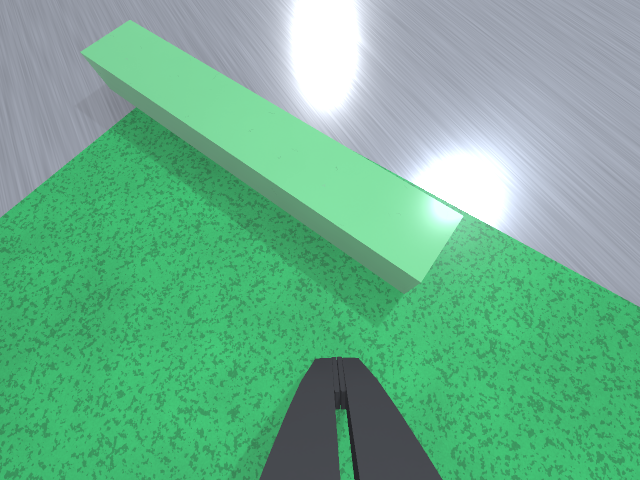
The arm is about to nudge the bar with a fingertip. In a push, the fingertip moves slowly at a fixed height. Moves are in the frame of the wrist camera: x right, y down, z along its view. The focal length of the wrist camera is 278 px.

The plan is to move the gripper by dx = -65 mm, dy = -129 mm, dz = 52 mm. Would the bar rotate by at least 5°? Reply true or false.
false
